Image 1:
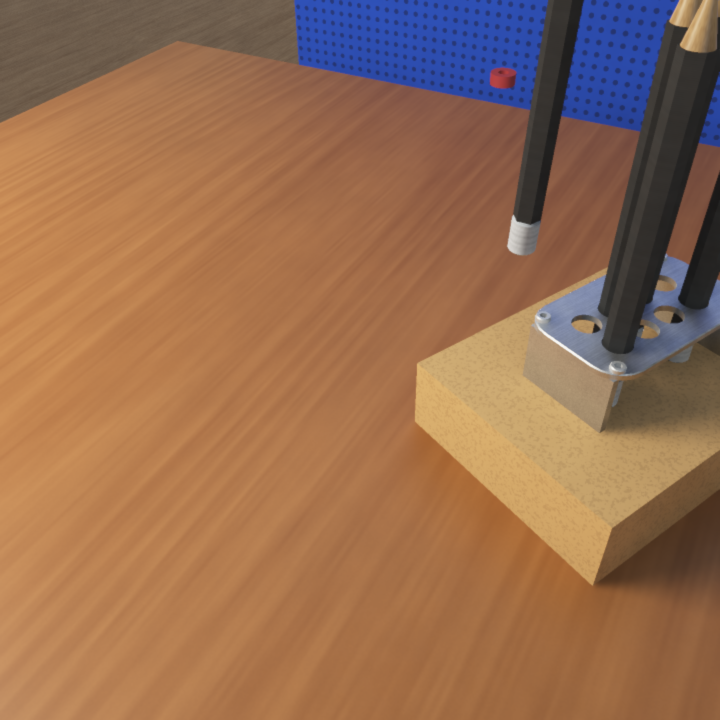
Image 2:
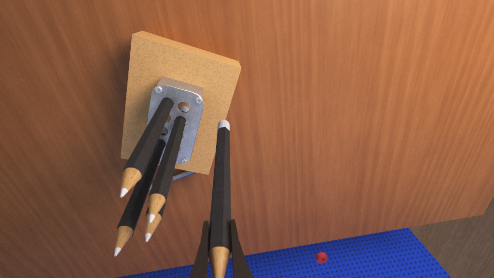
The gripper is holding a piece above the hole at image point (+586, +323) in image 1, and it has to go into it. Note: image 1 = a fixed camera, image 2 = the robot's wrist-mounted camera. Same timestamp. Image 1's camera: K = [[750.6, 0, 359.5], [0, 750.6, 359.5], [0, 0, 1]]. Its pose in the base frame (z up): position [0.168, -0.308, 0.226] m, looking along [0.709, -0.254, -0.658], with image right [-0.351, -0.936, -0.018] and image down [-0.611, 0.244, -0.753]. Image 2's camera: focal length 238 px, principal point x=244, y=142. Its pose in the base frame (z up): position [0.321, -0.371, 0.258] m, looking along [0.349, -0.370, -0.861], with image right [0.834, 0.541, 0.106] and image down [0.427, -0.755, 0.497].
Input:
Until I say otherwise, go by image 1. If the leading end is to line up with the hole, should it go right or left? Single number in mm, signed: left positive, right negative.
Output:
-28
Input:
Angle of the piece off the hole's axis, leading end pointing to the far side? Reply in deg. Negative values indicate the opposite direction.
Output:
2
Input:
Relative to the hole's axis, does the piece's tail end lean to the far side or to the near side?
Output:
Near side
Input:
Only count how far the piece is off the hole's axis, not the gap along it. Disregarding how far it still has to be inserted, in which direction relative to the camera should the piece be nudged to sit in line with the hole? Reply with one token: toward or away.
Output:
toward
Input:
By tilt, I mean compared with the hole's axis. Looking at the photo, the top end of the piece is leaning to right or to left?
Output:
right
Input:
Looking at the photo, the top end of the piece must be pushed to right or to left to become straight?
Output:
left
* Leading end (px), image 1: x=521, y=249
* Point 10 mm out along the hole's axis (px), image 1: x=591, y=301
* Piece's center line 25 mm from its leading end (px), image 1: x=531, y=190
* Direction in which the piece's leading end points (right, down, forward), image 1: [0.00, 0.72, 0.69]
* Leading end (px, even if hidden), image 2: x=223, y=124
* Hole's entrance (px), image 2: x=183, y=107
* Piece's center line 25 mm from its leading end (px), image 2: x=223, y=138
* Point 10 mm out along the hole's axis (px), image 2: x=182, y=112
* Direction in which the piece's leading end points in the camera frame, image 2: [-0.06, -0.47, 0.88]
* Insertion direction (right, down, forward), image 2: [-0.11, -0.50, 0.86]
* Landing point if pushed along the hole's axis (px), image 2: x=223, y=119
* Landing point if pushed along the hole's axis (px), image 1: x=517, y=275
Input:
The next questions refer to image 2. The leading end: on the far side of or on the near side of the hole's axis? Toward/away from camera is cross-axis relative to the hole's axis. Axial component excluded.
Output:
Far side
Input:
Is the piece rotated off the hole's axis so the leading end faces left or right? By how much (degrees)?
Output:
3° right
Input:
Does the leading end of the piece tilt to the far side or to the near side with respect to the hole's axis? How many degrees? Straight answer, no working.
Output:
1° to the far side
